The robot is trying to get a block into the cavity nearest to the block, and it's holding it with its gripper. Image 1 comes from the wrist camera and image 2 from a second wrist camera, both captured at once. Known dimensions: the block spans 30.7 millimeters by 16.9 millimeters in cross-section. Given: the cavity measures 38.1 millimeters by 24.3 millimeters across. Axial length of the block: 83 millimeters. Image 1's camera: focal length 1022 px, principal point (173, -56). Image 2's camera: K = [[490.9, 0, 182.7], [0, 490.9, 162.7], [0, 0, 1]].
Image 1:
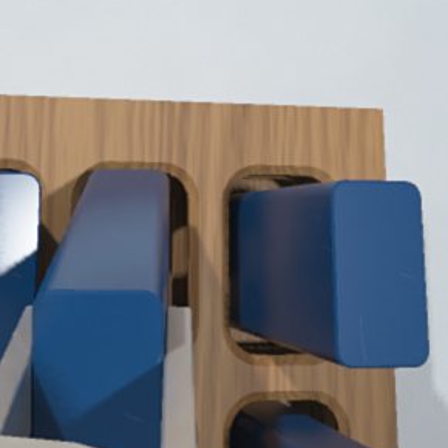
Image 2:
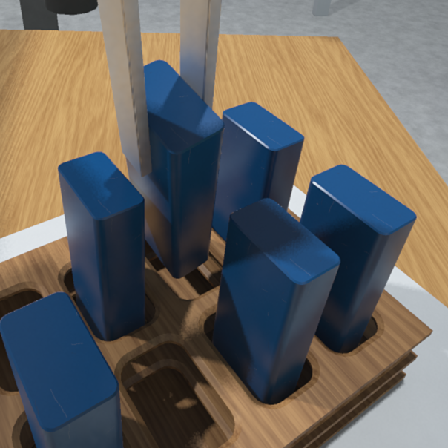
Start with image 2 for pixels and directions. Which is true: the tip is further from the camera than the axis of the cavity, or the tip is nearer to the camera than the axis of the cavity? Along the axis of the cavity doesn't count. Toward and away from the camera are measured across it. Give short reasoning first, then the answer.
Tip at (171, 240), cavity at (181, 256)
Gap along the axis ≈ 7.1 mm
Pushed straight in, it lands at (171, 252)
Its miss has a component of 3.2 px further from the camera
Scale that way ≈ 1.85 px/mm
Offset = 3.2 / 1.85 = 1.7 mm
So: Further
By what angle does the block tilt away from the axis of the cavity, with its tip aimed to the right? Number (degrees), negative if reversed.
1
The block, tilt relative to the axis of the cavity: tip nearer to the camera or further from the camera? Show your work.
If it were straight, the block would be seen about 43° from end-on
It's seen about 25° from end-on
Its rear end leans 43 - 25 = 18° nearer to the camera, so its tip points further from the camera
So: Further
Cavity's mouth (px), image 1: (134, 262)
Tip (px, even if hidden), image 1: (128, 242)
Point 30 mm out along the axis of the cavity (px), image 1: (162, 266)
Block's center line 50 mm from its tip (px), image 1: (113, 324)
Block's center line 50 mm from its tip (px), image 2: (169, 172)
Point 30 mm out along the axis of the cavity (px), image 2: (185, 201)
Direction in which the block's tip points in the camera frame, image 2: [-0.01, 0.56, 0.83]
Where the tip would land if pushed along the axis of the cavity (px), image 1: (123, 242)
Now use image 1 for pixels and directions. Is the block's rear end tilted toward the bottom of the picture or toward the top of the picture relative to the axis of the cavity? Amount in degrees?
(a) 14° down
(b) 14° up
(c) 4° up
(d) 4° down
a
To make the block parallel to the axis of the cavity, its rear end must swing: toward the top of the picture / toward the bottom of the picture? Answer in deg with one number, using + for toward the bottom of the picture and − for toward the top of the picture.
-14
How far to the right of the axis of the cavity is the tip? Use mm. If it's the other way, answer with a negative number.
-2.6
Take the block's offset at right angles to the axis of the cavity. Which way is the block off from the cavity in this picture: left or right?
left
